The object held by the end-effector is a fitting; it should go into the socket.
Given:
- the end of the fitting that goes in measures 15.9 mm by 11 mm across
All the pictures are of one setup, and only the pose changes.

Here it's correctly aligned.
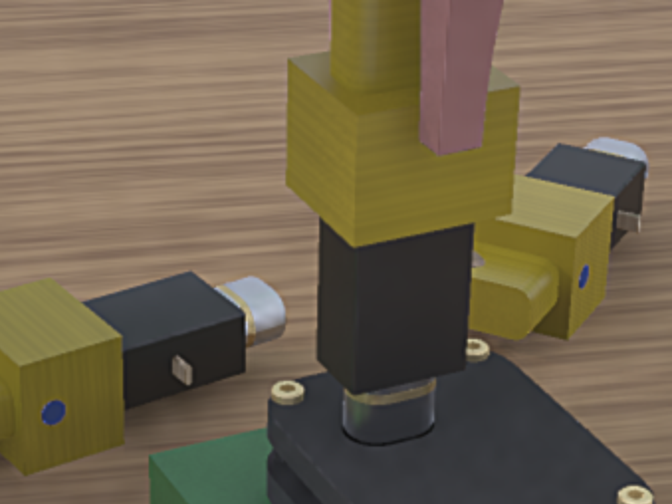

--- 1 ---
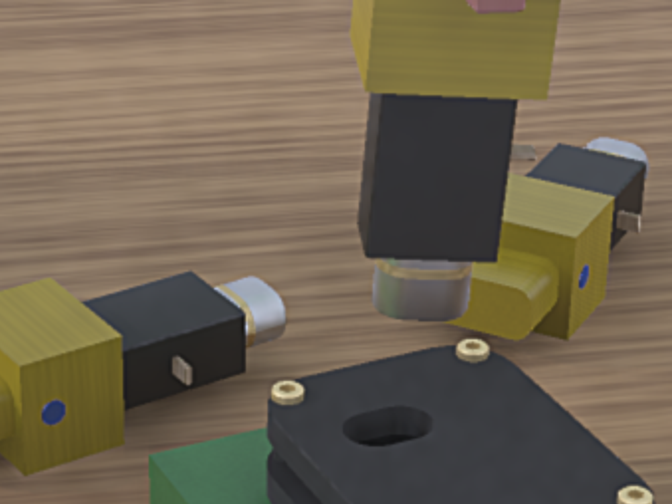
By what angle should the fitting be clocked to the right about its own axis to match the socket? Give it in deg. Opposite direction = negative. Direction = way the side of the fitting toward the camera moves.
21
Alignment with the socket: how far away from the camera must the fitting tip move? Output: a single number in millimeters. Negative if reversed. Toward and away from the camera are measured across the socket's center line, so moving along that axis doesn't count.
-2
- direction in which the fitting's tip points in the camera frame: [-0.08, 0.86, 0.50]
